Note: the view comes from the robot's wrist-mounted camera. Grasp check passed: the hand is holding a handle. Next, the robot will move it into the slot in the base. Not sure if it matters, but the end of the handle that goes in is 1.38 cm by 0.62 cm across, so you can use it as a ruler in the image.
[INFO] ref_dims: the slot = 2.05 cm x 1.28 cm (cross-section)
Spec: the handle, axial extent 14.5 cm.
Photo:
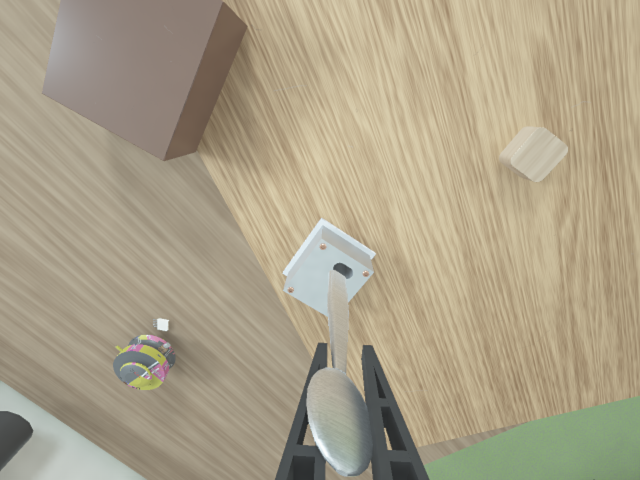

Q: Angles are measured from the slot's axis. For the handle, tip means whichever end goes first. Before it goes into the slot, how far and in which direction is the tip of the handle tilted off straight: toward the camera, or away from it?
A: 6° away from the camera

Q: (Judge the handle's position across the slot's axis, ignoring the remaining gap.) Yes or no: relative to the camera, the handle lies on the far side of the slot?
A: No

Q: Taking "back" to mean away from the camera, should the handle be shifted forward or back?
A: back

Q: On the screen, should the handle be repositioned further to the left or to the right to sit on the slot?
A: It should be repositioned further to the right.

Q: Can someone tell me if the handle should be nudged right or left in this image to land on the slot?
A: It should be nudged right.

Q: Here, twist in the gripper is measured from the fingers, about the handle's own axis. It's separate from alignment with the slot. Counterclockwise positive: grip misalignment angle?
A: -31°

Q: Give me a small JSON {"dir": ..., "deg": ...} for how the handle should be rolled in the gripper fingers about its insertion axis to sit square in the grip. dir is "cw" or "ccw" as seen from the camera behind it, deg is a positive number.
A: {"dir": "ccw", "deg": 31}

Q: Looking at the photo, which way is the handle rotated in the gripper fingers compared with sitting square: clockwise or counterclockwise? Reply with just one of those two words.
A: clockwise
